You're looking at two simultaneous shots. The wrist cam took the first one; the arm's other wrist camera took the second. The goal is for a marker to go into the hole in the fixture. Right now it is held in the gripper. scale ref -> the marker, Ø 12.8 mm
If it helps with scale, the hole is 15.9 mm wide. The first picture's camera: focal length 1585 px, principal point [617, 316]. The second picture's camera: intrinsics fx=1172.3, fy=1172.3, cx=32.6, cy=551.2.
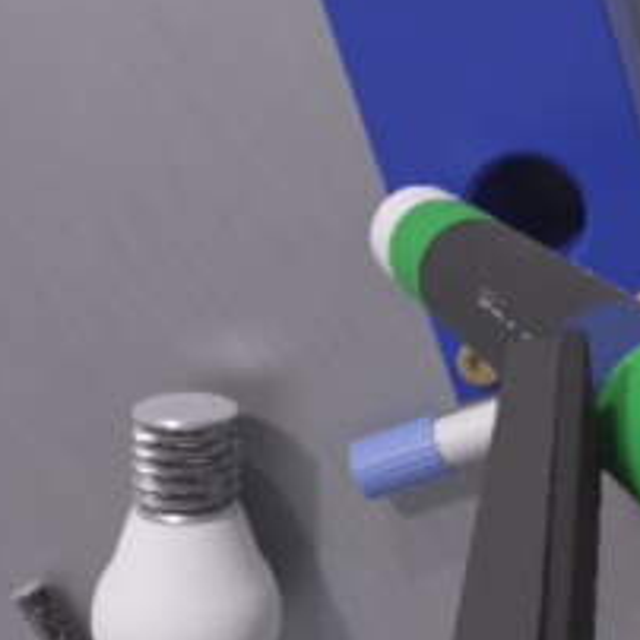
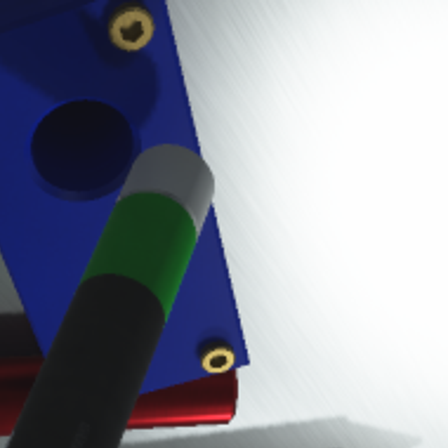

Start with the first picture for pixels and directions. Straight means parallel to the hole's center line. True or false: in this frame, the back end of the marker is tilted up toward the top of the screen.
True
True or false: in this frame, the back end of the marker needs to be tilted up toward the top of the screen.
False
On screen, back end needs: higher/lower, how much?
Lower, 2°
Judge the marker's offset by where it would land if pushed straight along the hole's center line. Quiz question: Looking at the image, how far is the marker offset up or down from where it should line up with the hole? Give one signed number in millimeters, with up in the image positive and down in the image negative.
-1 mm
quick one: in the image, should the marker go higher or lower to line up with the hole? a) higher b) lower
a
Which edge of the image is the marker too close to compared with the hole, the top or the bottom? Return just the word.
bottom
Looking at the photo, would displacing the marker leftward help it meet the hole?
No
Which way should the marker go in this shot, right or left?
It should go right.
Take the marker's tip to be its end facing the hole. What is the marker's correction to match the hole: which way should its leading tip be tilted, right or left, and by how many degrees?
Right, 22 degrees
